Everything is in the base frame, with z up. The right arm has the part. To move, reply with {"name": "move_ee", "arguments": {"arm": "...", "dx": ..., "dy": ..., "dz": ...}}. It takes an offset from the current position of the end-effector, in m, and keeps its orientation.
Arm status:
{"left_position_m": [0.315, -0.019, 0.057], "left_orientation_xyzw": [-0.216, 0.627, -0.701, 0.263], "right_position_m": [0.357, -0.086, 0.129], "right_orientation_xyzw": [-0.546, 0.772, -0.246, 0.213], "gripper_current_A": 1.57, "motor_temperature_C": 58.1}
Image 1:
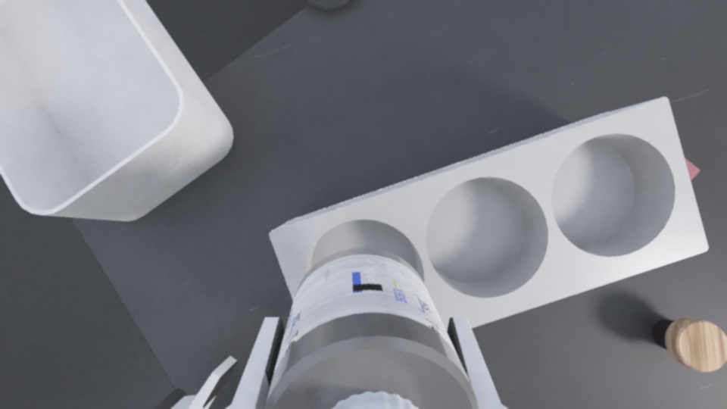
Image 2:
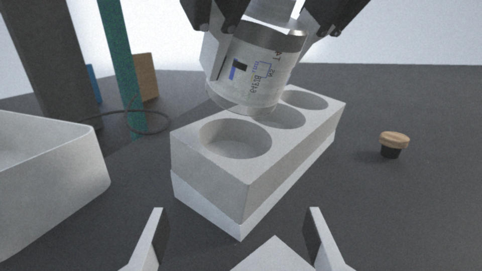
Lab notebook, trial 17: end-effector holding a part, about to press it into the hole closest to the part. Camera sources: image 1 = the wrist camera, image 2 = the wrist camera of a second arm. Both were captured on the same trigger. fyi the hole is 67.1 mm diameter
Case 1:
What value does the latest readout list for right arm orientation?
[-0.546, 0.772, -0.246, 0.213]
